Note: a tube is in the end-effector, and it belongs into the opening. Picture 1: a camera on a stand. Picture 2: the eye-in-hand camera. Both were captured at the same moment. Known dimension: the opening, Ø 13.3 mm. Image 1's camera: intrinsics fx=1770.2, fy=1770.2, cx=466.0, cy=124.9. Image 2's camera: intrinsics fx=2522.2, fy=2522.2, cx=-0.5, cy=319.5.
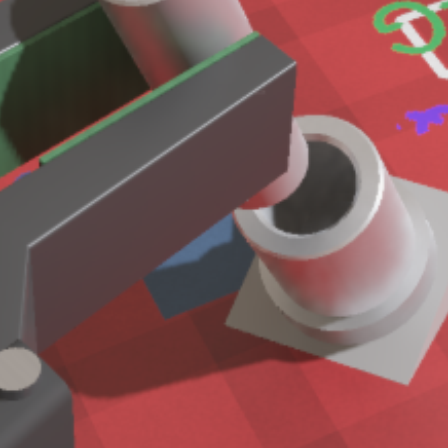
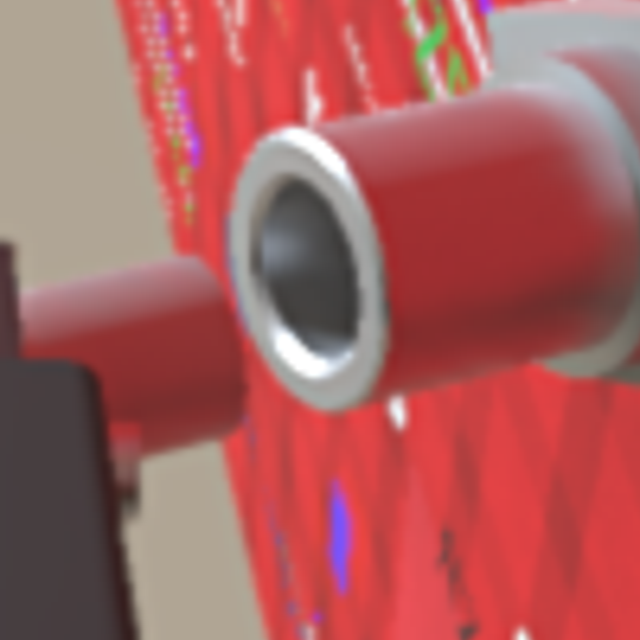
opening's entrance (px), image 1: [305, 184]
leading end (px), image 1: [257, 162]
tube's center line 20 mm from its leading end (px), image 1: [212, 79]
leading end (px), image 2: [203, 346]
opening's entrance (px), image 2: [302, 274]
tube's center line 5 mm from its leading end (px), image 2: [138, 362]
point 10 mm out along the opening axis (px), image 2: [180, 301]
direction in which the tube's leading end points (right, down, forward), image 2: [0.92, -0.21, 0.33]
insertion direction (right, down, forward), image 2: [0.90, -0.20, 0.40]
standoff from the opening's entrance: 9.8 mm
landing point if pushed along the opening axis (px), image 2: [324, 318]
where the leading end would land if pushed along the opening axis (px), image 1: [277, 194]
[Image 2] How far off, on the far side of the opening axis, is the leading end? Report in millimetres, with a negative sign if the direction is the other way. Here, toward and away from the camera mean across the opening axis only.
-1.5
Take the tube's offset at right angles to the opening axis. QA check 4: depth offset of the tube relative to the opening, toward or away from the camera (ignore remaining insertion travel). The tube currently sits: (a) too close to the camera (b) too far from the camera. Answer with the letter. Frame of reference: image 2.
a
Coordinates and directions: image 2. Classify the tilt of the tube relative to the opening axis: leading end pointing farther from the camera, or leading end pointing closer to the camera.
closer
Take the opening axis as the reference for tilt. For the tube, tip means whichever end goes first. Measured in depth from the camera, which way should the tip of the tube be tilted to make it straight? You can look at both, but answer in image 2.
Away from the camera
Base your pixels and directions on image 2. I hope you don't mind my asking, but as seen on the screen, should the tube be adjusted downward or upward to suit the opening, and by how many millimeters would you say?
Upward, 3.4 mm
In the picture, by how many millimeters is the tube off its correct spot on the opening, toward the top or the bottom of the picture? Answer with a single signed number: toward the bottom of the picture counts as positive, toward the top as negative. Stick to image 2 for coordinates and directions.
+3.4 mm
